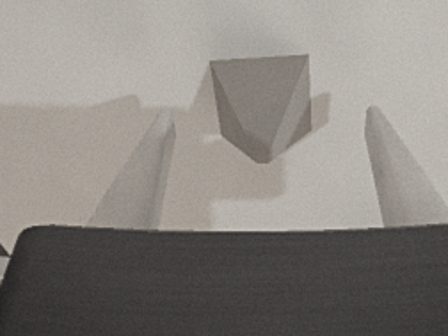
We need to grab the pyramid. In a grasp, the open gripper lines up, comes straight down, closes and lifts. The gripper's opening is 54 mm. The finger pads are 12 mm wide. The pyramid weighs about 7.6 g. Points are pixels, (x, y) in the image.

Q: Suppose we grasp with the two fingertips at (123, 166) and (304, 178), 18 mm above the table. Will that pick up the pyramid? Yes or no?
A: No
